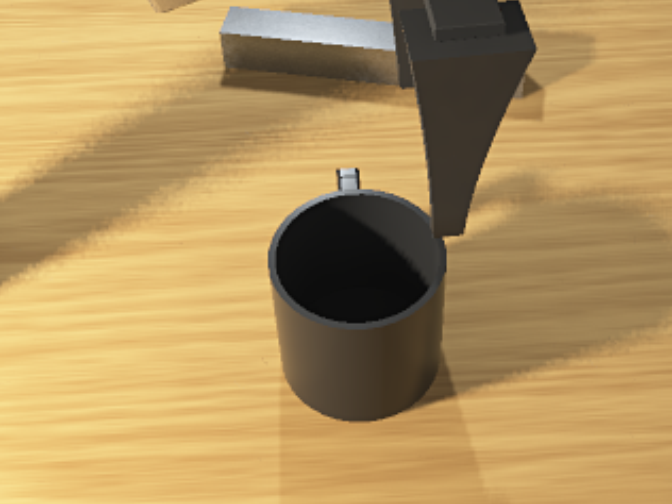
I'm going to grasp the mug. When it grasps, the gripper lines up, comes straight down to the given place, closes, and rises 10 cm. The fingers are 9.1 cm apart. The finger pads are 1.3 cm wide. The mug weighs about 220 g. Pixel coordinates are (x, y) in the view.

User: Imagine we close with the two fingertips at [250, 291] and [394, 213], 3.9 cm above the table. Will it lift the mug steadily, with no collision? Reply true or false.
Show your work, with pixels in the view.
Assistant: Way in: clear.
The fingers overlap it by 4.3 cm from their tips.
Width at the pads: 2.3 cm
Once gripped, the pads press on it head-on.
Weight: about 220 g
Center of mass: [358, 304], 3.4 cm horizontally from the middle of where it's gripped
The pads can hold that.
Answer: true
